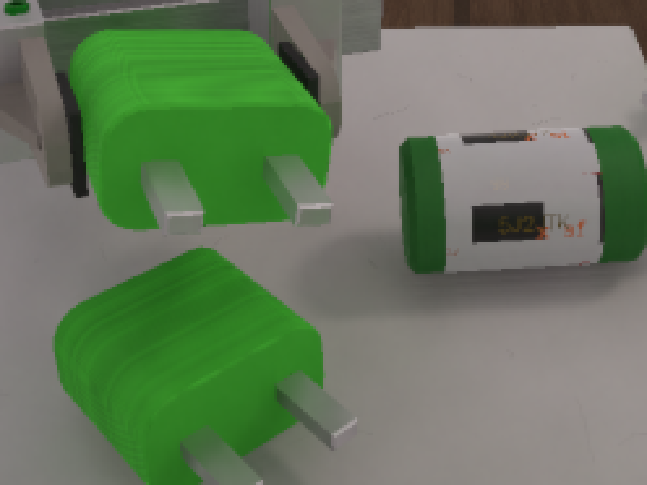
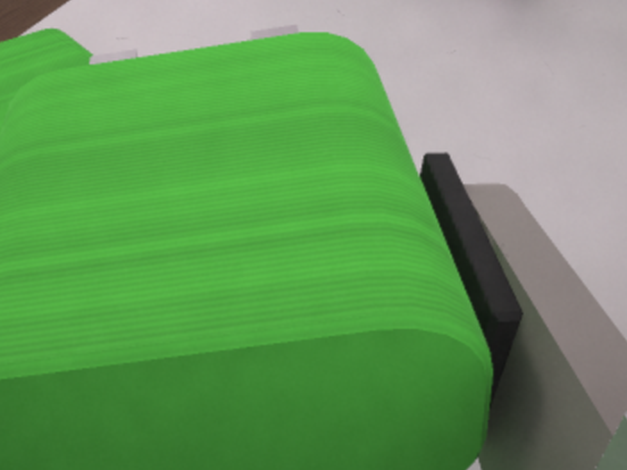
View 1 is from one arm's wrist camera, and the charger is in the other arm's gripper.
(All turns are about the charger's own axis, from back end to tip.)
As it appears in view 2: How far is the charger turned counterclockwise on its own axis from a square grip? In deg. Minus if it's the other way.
8
